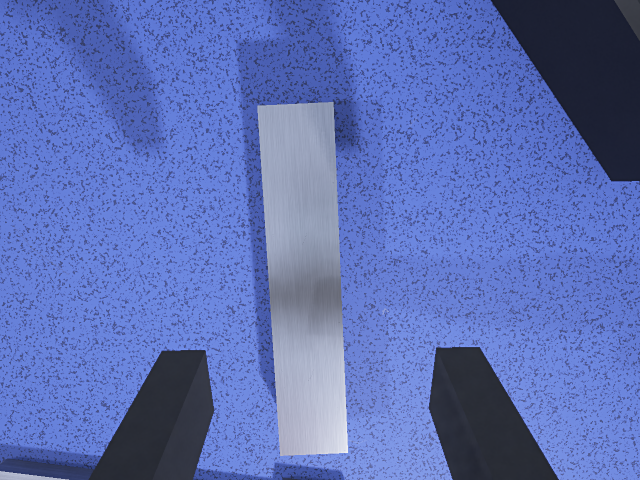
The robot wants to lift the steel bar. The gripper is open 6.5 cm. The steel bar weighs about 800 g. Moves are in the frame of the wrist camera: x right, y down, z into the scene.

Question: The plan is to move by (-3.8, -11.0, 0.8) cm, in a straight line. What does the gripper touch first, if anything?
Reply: Nothing

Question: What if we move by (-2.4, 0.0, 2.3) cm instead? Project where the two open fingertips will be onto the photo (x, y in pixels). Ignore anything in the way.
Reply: (162, 355) and (346, 353)

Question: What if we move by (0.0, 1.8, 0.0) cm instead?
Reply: (211, 437) and (431, 435)

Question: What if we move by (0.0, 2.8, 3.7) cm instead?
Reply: (237, 417) and (404, 415)

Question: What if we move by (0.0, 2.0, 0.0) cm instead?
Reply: (211, 446) and (431, 444)

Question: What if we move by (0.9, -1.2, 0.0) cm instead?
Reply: (243, 337) and (463, 334)

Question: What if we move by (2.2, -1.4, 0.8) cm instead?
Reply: (289, 325) and (495, 323)

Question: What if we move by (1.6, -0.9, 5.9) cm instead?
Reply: (284, 312) and (430, 311)

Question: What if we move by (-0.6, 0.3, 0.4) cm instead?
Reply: (194, 382) and (408, 380)
